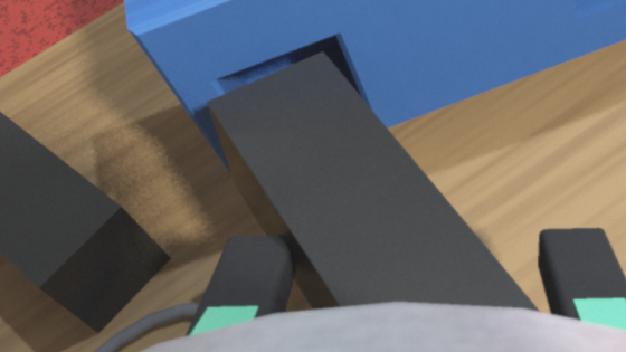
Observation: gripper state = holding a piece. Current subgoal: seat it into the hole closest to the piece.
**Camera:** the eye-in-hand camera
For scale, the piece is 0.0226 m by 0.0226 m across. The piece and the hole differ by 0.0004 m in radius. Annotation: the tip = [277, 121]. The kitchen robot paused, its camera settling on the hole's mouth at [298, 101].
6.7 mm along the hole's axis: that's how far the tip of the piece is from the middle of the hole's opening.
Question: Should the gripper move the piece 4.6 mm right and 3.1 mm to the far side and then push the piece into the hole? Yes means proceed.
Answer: No. Tilt the piece's rear end 16 degrees left and 3 degrees to the far side, pivoting on its tip. Turn it 11 degrees counterclockwise, as seen from its rear end. Then make that move, and push it straight in.
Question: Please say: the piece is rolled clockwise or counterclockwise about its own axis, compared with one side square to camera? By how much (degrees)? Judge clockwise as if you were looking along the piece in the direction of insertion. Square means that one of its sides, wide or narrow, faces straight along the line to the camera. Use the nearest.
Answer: Clockwise, 15 degrees
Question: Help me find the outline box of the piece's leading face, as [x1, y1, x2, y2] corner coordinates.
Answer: [206, 51, 339, 186]
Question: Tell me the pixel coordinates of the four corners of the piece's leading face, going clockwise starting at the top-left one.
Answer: [206, 101], [323, 51], [339, 138], [235, 186]
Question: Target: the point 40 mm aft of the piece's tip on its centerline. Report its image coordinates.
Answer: [384, 270]
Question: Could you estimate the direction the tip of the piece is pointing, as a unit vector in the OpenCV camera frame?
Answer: [-0.51, -0.66, 0.55]
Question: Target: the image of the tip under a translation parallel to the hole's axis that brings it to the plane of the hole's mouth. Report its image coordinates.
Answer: [271, 96]
